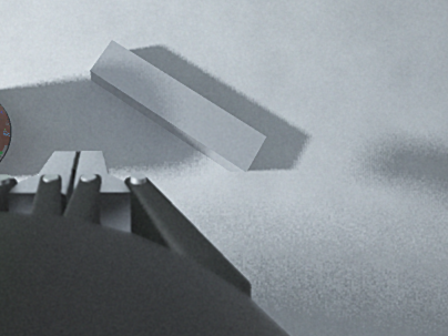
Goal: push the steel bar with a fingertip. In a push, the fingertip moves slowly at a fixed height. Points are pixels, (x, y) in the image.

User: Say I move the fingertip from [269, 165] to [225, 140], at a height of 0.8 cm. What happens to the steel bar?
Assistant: It slides along with almost no turn.
